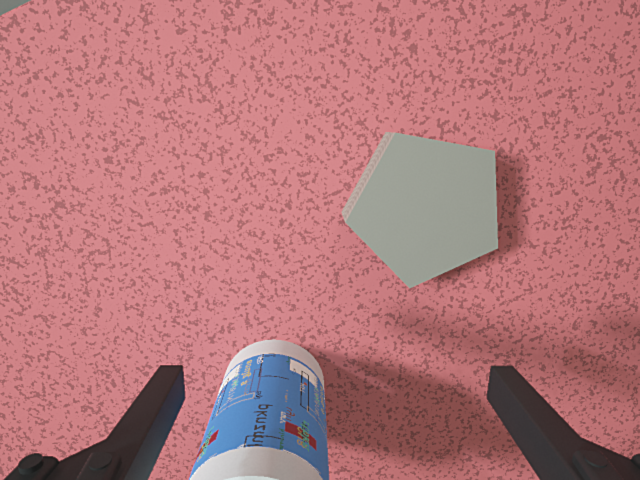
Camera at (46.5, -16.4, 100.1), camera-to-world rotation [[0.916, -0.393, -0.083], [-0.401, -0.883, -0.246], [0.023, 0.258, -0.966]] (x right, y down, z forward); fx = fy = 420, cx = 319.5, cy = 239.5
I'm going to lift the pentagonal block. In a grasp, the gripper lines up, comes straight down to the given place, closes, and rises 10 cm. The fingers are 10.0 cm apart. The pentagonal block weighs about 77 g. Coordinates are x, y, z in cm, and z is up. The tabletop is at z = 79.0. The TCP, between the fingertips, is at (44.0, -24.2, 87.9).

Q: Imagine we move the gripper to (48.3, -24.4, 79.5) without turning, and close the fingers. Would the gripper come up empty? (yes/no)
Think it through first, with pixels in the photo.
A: Open fingertips: (308, 258) and (501, 259)
Their height above the table: 0.5 cm
Way in: clear.
The fingers overlap it by 1.9 cm from their tips.
They meet a corner or a slope.
That's too steep for friction to hold.
Answer: yes

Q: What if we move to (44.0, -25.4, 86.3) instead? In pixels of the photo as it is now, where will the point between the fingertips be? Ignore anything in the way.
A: (347, 382)
